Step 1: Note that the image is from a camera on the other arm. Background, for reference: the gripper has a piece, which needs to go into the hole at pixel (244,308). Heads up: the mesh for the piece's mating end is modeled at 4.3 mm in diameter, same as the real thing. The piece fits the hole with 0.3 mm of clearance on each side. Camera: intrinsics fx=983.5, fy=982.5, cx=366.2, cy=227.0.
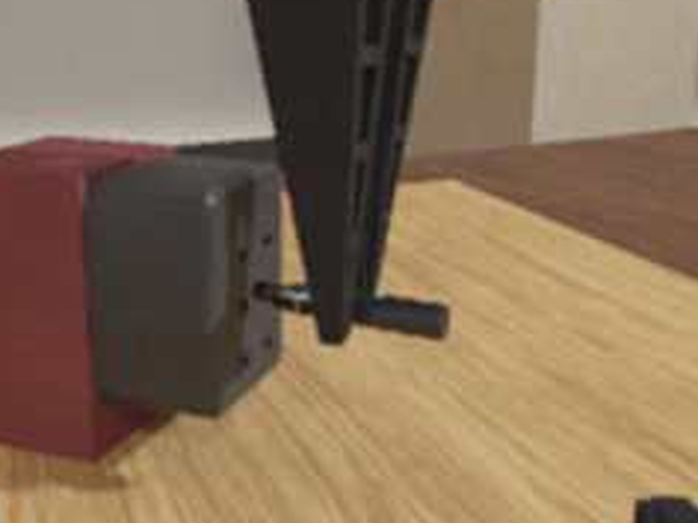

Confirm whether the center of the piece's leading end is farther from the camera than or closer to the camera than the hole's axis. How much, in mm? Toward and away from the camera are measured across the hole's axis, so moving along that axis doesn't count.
closer, 8.1 mm
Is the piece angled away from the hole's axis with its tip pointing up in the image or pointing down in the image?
up
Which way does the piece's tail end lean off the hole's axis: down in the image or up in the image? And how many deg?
down, 3 degrees
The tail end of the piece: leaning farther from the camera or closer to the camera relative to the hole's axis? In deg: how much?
closer, 2 degrees
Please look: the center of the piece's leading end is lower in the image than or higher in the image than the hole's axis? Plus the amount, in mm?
higher, 4.5 mm
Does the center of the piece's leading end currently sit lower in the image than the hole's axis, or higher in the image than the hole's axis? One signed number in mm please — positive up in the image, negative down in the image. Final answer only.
4.5
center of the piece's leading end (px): (256, 289)
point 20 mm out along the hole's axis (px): (326, 319)
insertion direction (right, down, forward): [-0.95, -0.10, 0.30]
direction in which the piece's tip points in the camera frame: [-0.93, -0.14, 0.34]
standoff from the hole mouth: 5.8 mm
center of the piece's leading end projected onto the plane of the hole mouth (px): (232, 286)
